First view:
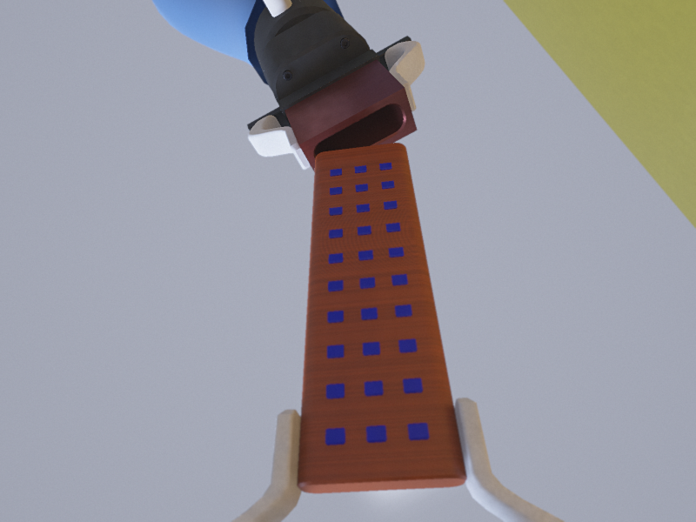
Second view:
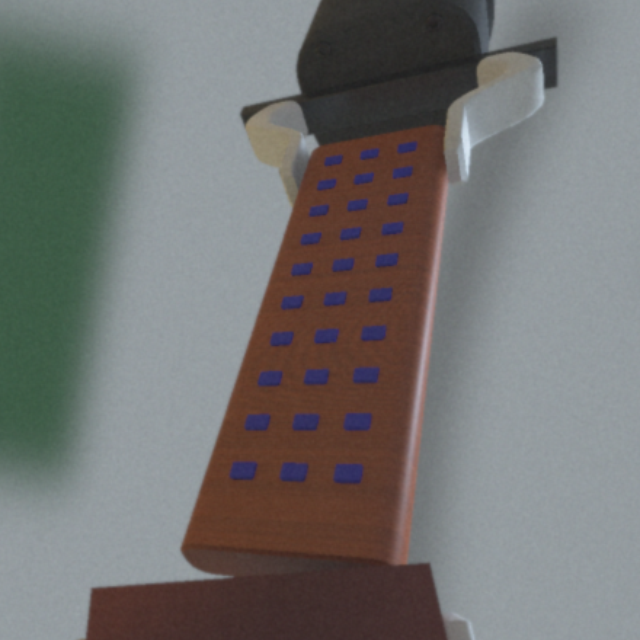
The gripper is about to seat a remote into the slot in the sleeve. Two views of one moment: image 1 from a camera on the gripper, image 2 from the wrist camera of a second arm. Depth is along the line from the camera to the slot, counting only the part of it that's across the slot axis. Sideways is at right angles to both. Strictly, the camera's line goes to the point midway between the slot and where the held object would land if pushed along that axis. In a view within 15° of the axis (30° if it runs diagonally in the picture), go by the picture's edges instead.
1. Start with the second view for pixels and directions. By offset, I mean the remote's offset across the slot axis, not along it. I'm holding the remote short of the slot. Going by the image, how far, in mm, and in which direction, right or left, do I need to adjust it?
4 mm, left

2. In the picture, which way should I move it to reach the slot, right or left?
left

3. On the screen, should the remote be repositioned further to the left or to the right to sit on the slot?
It should be repositioned further to the left.

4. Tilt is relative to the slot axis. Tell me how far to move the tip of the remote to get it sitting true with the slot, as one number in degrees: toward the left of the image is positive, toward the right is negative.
-16°

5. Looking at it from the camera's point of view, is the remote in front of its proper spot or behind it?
behind

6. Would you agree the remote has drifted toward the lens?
No

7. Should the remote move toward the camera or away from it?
toward
